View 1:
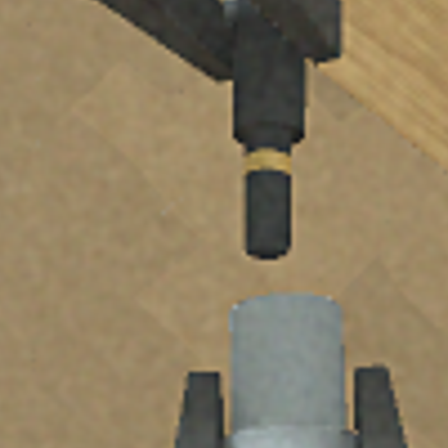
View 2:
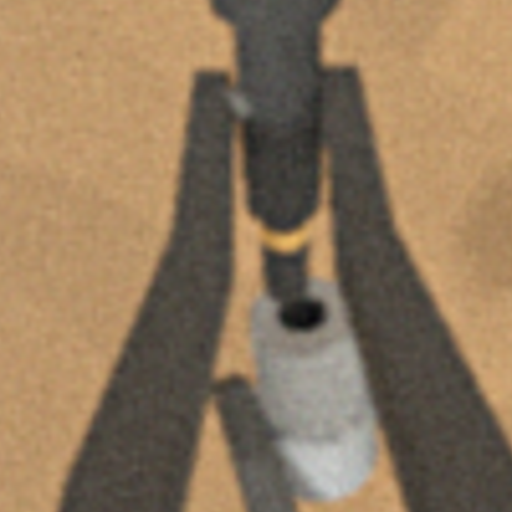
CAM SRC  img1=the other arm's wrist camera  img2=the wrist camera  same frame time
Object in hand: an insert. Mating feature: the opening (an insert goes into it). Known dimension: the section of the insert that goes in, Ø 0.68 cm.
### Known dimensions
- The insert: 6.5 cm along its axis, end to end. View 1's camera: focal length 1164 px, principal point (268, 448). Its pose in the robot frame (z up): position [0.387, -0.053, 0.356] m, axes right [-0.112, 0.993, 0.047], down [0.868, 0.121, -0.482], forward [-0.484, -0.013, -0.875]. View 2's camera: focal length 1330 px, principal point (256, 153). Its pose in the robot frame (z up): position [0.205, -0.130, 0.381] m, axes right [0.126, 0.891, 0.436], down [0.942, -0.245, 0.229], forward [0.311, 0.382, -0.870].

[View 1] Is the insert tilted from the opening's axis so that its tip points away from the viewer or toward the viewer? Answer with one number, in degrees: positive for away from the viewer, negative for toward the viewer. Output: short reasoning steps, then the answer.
Tip at (266, 254)
30 mm back along its center line: (269, 53)
If it were straight, that would be at (261, 58)
The difference has a component of 5.4 px toward the viewer
At about 3.36 px/mm, that's 5.4 / 3.36 = 1.6 mm
Its tail end leans asin(1.6 / 30) = 3° that way, so its tip points away from the viewer
Answer: 3

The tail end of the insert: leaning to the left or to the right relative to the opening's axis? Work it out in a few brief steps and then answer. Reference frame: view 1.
Tip at (266, 254)
30 mm back along its center line: (269, 53)
If it were straight, that would be at (261, 58)
The difference has a component of 8.5 px to the right
At about 6.83 px/mm, that's 8.5 / 6.83 = 1.2 mm
Its tail end leans asin(1.2 / 30) = 2° that way, so its tip points to the left
Answer: Right

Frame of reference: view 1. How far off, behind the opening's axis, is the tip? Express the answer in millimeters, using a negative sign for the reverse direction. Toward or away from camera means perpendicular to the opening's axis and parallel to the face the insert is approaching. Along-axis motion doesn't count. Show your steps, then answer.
View 1: tip at (266, 254), opening at (285, 308)
View 2: tip at (286, 288), opening at (302, 314)
Let g be the gap along the axis, d the offset away from view 1's camera, and s the offset to the right in view 1
s ≈ -2.5 mm
In view 1 it looks 7.9 mm out along the axis: 0.96 g - 0.28 d = 7.9
In view 2 it looks 3.8 mm out along the axis: 0.69 g + 0.67 d + 0.28 s = 3.8
Solving: g = 7.8 mm, d = -1.4 mm
Answer: -1.4

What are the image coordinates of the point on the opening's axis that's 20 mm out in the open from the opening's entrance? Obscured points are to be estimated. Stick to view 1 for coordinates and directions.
(281, 176)

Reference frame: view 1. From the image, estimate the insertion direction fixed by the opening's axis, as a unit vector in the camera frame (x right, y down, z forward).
[0.03, 0.99, -0.16]

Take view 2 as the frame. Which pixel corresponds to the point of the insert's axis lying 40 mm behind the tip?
(277, 65)

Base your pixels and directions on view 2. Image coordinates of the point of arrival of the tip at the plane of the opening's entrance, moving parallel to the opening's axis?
(291, 326)

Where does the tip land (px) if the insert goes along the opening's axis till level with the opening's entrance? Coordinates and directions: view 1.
(268, 306)
